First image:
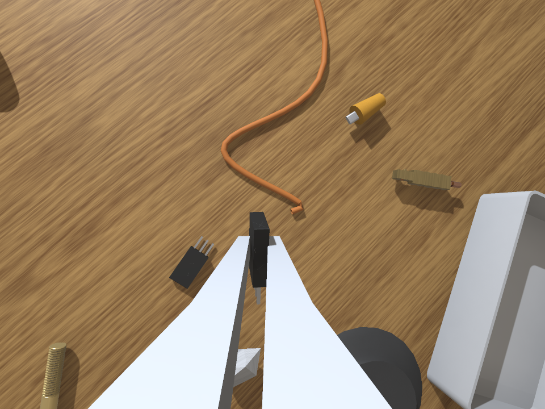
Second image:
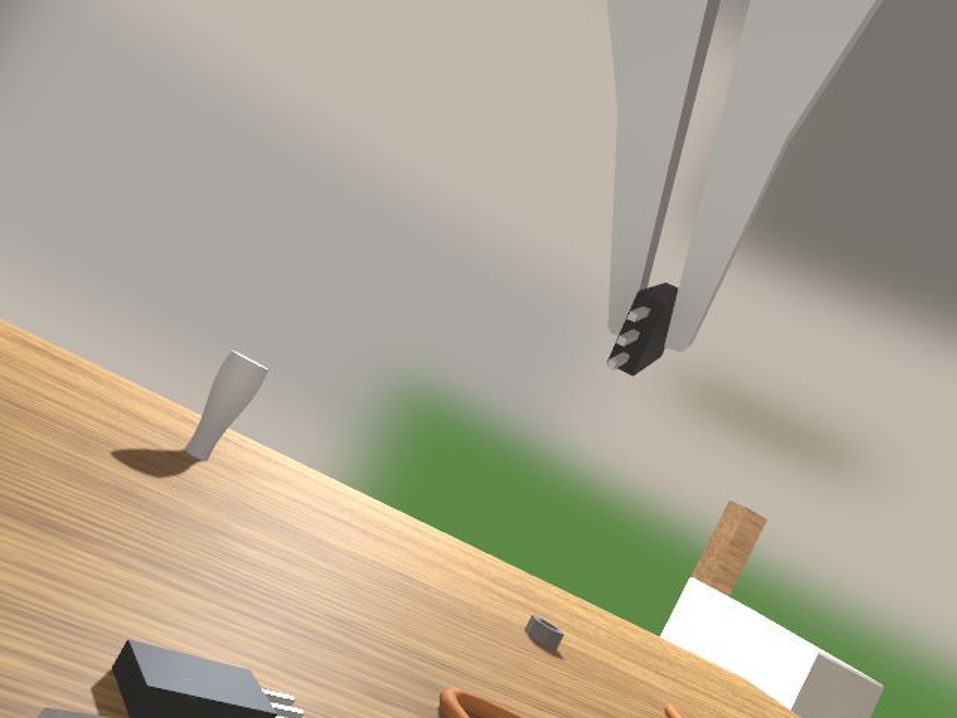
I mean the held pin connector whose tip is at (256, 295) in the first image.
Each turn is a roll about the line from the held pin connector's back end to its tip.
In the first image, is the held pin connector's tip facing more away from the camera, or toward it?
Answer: Away
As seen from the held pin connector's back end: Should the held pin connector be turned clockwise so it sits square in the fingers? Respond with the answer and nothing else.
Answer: Yes
